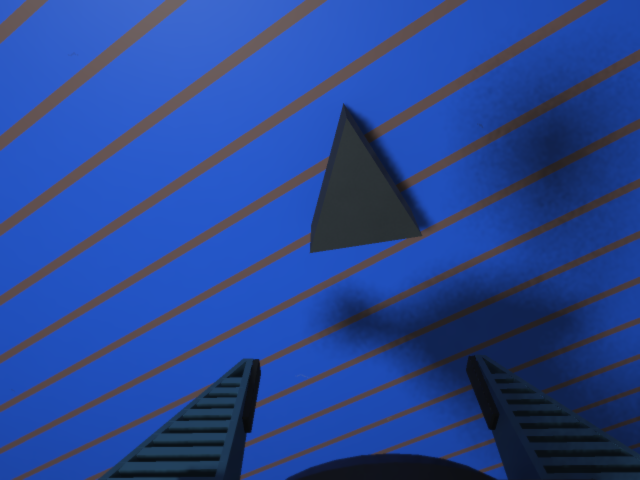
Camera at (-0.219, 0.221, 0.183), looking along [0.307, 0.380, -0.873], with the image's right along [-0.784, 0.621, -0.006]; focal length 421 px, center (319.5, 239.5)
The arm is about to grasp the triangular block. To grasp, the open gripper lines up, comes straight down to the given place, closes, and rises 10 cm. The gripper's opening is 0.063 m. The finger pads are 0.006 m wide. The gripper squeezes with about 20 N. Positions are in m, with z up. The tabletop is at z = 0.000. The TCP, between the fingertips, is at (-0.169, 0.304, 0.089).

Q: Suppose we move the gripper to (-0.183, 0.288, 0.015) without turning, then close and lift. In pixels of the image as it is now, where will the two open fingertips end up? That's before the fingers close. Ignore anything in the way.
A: (280, 204) and (425, 201)

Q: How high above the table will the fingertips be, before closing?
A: 0.015 m

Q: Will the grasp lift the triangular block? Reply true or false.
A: true

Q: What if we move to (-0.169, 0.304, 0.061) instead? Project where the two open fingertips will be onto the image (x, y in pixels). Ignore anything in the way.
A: (270, 308) and (443, 305)
